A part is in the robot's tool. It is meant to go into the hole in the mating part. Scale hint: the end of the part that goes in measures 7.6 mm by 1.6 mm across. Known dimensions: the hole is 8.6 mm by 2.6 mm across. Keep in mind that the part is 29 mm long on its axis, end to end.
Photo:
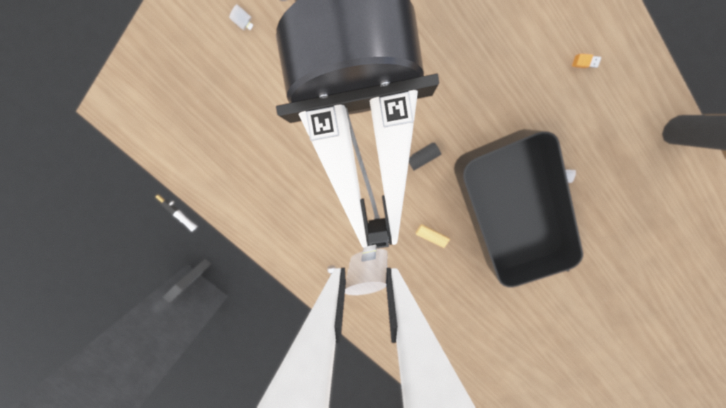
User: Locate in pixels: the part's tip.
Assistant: (369, 247)
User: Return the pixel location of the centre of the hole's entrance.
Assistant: (378, 244)
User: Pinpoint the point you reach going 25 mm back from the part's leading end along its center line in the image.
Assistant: (365, 282)
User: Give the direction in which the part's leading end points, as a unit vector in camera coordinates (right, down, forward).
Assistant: [0.10, -0.49, 0.87]
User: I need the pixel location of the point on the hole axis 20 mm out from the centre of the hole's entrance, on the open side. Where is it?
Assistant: (380, 270)
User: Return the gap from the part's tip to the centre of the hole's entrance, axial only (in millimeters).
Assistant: 7.0 mm
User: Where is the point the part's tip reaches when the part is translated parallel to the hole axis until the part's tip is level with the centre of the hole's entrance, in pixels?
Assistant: (369, 239)
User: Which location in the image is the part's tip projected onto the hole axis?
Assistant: (379, 252)
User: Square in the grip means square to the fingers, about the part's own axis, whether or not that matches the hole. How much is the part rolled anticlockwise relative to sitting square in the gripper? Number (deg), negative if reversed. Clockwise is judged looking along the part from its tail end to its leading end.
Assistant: 20
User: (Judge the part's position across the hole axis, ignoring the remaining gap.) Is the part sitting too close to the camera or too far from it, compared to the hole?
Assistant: Too close
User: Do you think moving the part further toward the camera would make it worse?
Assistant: Yes
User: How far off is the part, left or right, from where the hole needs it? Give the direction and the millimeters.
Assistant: 5.0 mm left
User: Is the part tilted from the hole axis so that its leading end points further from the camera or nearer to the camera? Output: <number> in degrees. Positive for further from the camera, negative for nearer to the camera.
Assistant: 0
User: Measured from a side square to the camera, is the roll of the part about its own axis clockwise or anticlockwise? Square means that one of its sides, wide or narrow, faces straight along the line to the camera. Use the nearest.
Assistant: Anticlockwise
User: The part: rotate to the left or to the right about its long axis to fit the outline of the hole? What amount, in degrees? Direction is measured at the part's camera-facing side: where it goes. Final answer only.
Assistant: Right, 10 deg
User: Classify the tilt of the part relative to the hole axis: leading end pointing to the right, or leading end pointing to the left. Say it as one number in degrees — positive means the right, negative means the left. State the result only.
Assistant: 5
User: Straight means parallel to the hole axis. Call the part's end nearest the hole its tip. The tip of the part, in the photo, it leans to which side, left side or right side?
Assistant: right
